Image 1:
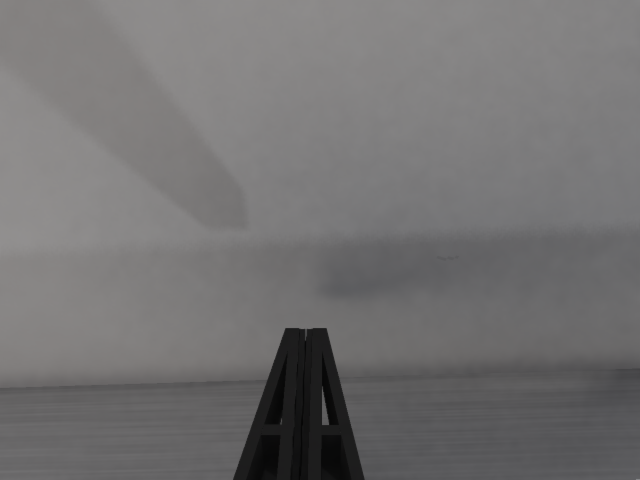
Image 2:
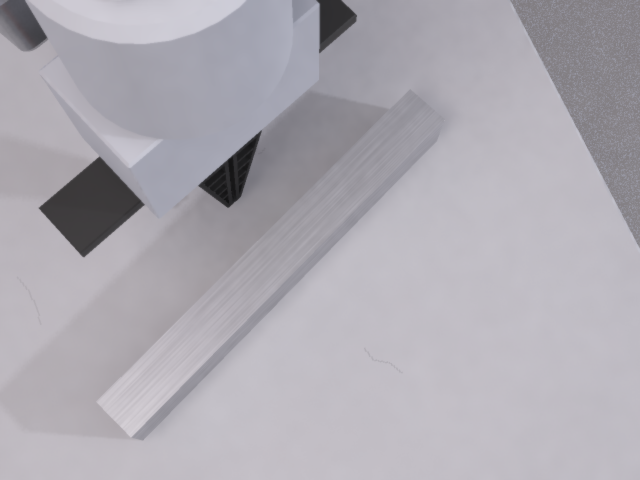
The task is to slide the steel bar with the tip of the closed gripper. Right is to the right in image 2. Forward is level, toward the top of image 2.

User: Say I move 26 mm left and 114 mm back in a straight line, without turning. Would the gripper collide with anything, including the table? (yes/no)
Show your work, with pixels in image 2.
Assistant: Path of the gripper's tip: (228, 196) to (159, 451)
Height above the table: 15 mm to 15 mm
After 43 mm, a finger hits the steel bar at (219, 280).
Answer: yes
